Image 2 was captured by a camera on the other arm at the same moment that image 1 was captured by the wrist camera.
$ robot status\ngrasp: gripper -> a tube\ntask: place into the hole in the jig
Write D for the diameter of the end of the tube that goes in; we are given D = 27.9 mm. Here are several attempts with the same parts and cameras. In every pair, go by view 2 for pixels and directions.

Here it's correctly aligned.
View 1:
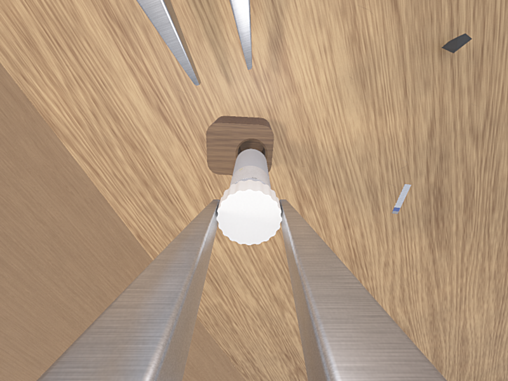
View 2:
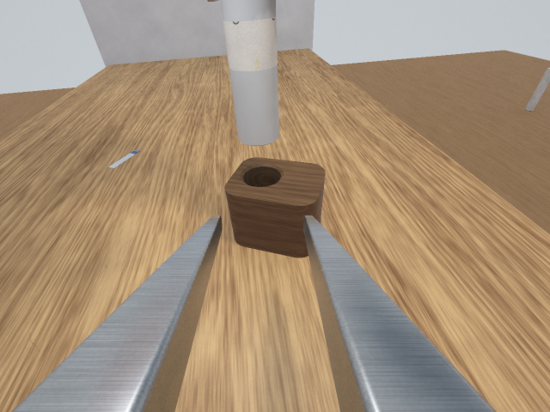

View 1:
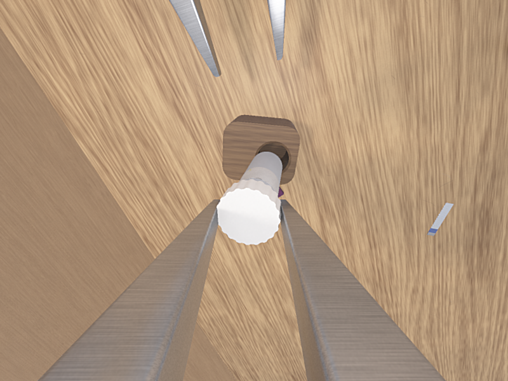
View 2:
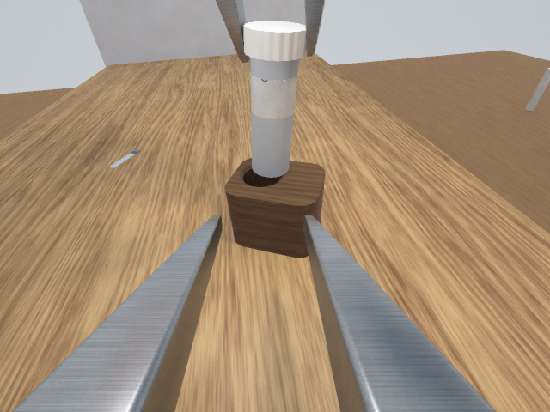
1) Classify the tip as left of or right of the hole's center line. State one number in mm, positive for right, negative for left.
6.7

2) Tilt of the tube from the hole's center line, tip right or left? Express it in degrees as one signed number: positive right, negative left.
-5

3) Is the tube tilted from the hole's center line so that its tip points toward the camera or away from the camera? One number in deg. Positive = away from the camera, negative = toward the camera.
2

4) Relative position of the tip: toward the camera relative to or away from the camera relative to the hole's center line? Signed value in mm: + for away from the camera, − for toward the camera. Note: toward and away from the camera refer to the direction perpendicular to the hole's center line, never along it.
4.6

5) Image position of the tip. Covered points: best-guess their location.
(270, 167)

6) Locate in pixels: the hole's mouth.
(261, 174)

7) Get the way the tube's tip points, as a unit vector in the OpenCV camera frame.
[-0.03, 0.75, 0.66]

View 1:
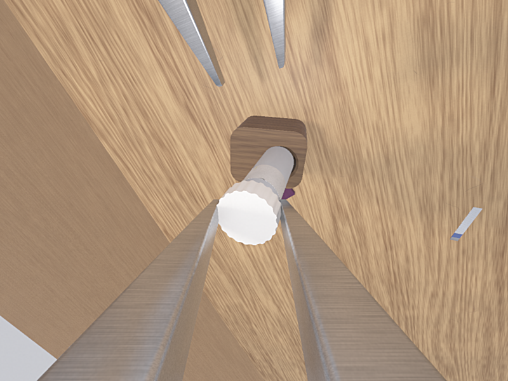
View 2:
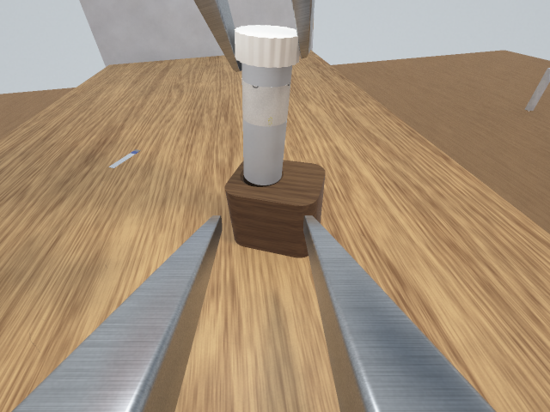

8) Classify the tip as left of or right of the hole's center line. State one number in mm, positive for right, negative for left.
0.6

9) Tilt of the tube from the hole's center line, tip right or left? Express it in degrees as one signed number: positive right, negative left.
-5

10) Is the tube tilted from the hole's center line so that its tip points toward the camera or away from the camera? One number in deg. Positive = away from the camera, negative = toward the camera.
3

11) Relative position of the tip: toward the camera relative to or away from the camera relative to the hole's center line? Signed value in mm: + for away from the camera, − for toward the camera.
-3.1

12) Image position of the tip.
(262, 174)

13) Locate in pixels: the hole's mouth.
(261, 174)

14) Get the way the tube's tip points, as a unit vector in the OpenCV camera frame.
[-0.05, 0.74, 0.67]

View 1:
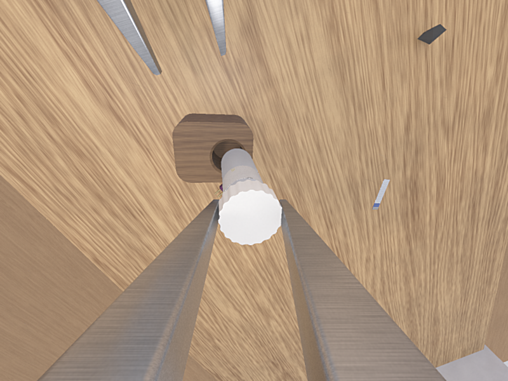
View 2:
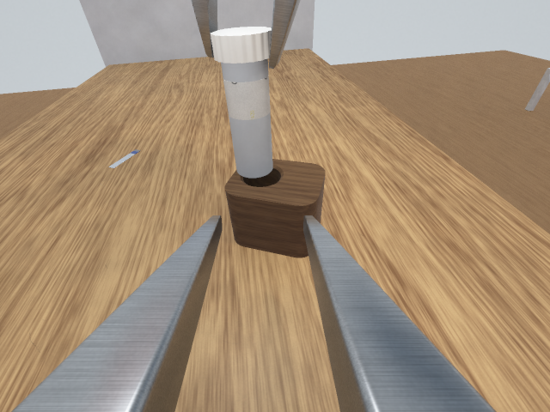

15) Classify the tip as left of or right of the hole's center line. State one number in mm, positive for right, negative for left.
-4.9

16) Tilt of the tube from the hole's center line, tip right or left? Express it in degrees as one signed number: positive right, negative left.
0

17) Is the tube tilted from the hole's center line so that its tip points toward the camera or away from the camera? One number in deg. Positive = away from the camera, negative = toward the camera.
0

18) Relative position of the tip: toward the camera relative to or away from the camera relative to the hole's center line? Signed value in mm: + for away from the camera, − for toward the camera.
7.9

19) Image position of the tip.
(254, 169)

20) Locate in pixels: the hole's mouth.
(261, 174)

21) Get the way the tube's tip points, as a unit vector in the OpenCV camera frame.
[0.05, 0.77, 0.63]

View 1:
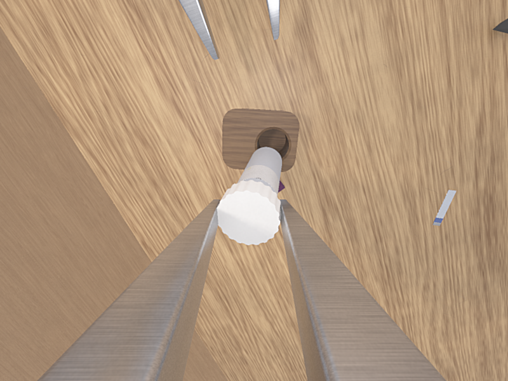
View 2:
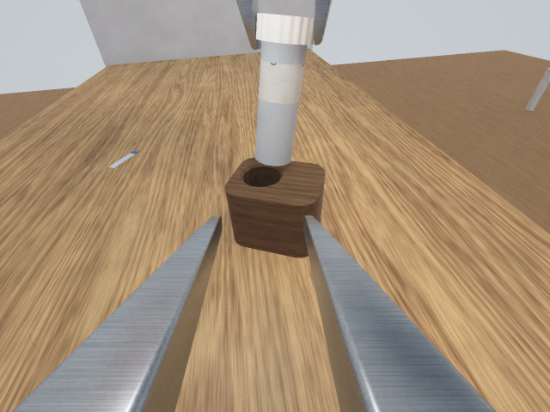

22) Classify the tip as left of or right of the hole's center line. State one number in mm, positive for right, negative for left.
9.2

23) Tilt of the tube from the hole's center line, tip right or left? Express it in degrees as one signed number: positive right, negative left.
-8

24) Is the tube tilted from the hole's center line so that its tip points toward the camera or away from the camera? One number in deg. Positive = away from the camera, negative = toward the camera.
-5

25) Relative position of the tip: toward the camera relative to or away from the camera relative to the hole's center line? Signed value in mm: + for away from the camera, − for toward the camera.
11.4

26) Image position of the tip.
(273, 159)

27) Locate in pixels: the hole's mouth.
(261, 174)

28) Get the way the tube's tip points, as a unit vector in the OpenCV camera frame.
[-0.08, 0.82, 0.56]
